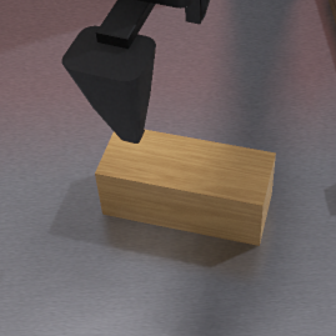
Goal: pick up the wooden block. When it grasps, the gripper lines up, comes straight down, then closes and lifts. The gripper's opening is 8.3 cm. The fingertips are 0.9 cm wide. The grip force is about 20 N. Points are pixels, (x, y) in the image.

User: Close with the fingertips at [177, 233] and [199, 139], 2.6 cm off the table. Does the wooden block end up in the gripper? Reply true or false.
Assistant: true
